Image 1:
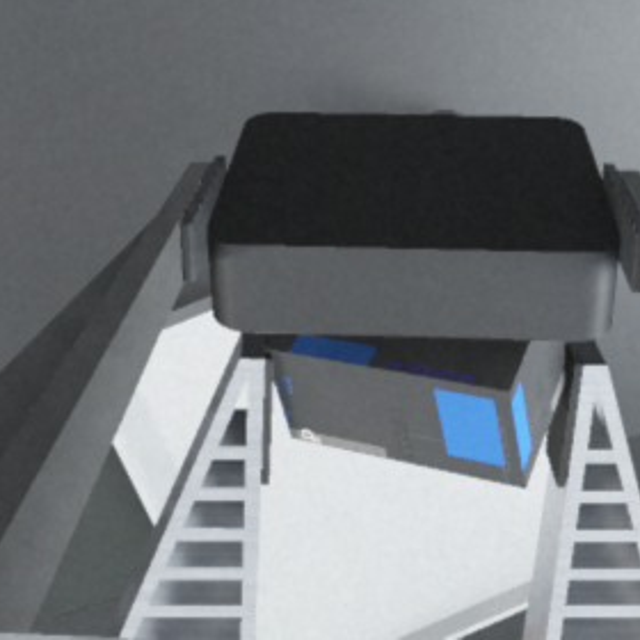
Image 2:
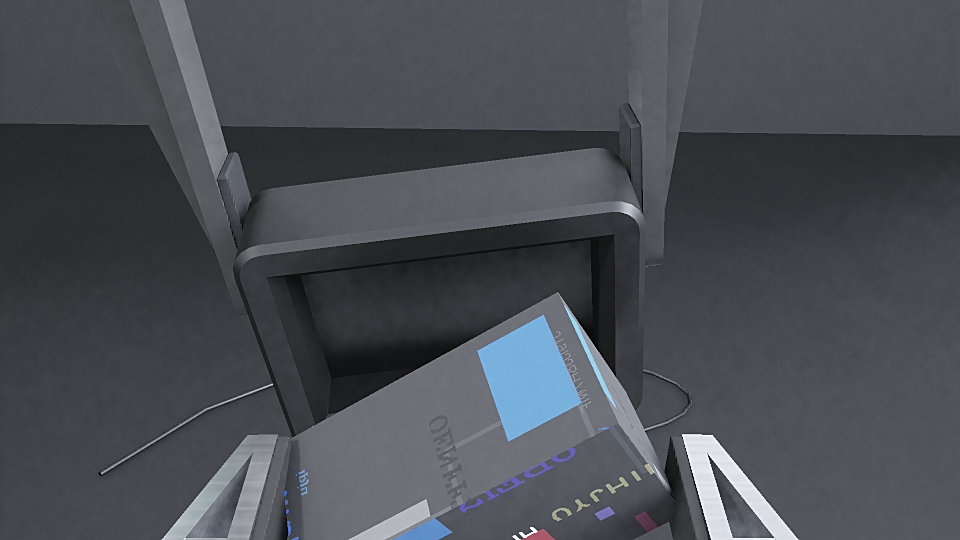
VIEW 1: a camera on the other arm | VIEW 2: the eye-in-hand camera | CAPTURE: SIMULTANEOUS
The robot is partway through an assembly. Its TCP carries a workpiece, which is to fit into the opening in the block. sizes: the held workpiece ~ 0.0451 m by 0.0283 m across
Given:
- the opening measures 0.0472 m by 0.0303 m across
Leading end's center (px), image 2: [460, 416]
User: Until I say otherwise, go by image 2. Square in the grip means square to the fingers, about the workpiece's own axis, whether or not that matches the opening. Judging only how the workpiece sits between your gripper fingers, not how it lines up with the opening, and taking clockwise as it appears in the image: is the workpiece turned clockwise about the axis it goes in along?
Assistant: No
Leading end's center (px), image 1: [410, 312]
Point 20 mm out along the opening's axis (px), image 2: [460, 438]
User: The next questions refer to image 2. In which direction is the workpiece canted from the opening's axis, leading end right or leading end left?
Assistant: Left
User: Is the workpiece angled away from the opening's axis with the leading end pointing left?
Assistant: Yes
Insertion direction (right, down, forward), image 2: [-0.07, -0.62, 0.78]
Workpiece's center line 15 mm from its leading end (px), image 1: [424, 375]
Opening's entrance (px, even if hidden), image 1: [411, 260]
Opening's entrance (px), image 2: [454, 341]
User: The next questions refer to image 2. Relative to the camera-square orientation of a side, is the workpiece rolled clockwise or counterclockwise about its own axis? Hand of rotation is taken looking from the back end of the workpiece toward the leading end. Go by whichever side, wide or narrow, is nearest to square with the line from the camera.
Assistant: Counterclockwise
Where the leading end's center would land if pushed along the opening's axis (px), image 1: [411, 249]
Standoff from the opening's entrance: 12.8 mm
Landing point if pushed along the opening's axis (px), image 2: [456, 356]
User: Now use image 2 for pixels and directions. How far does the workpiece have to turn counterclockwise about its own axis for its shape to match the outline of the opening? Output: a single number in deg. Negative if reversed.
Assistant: -22
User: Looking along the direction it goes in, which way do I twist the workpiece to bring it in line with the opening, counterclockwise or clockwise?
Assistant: Twist it 22° clockwise.
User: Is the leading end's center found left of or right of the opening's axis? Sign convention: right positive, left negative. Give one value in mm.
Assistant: 0.2
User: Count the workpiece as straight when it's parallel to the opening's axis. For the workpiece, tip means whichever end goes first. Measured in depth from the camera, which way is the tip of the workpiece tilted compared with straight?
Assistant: Toward the camera
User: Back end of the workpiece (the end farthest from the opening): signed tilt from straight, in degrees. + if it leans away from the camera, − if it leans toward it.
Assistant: 5°
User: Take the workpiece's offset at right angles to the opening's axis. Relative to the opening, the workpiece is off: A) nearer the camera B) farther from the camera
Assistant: B
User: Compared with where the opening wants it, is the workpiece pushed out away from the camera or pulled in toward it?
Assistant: Pushed out
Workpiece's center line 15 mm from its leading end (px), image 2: [486, 502]
